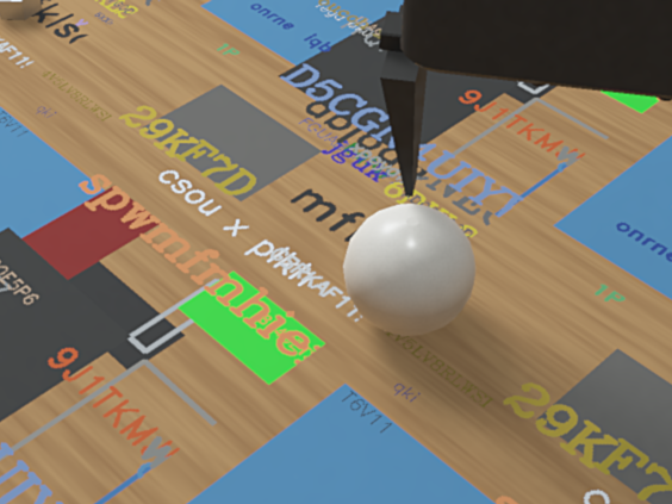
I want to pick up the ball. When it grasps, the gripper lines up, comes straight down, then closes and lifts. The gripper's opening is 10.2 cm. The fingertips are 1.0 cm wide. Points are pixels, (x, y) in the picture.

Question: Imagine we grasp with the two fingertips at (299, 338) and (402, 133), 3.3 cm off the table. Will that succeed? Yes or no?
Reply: No
